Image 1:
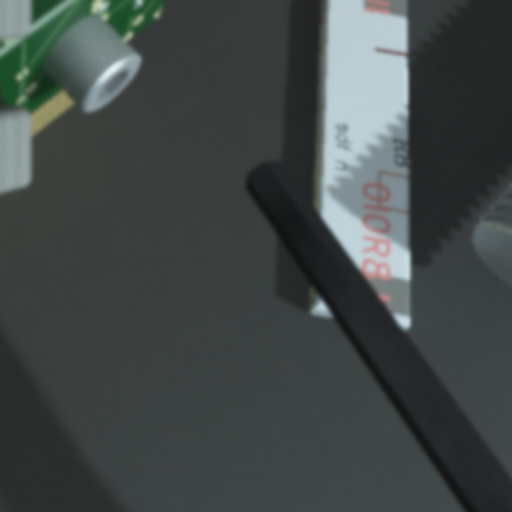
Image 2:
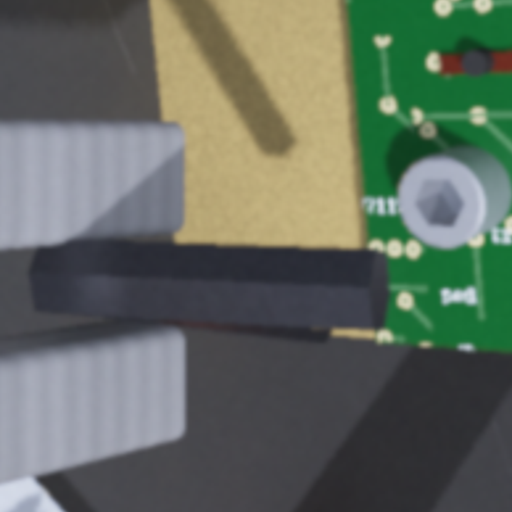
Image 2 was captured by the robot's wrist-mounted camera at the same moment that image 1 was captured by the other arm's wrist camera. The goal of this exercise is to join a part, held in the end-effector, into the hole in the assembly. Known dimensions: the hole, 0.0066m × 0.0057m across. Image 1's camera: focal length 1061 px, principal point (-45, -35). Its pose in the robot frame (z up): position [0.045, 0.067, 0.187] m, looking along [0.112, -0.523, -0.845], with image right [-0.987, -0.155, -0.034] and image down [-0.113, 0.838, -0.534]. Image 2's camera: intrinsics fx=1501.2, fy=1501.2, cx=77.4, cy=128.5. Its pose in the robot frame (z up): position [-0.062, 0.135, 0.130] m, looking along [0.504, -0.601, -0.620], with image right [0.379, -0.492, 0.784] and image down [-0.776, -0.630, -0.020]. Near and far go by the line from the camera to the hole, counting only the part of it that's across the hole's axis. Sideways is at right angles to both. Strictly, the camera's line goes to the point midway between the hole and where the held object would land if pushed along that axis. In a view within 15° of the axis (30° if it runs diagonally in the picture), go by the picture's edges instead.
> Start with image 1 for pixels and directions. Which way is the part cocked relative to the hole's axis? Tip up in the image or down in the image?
up

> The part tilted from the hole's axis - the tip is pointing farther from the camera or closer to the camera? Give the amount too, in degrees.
20 degrees farther

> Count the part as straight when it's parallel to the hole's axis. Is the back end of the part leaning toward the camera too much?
Yes

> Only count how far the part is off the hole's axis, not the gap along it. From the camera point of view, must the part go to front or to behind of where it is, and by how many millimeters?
To front, 9.5 mm

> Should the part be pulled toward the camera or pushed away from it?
pulled

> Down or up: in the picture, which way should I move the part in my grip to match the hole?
down

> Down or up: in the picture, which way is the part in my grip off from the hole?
up

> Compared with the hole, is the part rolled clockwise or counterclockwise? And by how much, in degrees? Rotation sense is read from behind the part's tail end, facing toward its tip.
1 degree clockwise
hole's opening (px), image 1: (113, 85)
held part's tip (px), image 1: (262, 172)
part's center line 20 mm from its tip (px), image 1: (347, 294)
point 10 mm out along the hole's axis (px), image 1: (163, 136)
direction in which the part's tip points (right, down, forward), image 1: [-0.34, -0.63, 0.70]
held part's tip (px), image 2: (313, 318)
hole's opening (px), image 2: (439, 203)
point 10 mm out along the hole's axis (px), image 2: (402, 219)
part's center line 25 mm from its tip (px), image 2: (244, 306)
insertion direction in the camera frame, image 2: [0.61, -0.15, 0.78]
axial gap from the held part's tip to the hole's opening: 21.2 mm
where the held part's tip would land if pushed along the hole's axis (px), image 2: (397, 275)
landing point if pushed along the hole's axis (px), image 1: (154, 68)

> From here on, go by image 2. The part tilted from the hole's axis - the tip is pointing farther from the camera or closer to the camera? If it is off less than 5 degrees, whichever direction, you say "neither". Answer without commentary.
farther

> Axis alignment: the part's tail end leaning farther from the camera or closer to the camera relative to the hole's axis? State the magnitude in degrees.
20 degrees closer
